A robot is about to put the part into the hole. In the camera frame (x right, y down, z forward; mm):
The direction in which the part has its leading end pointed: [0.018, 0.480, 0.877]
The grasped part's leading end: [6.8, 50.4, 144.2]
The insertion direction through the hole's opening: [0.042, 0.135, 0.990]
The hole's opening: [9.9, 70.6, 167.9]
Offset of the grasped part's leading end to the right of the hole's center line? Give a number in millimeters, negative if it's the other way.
-2

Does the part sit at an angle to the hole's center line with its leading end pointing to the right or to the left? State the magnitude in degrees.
1° left

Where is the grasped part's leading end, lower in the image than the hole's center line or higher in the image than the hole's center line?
higher

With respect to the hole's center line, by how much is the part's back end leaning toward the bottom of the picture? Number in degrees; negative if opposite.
-21
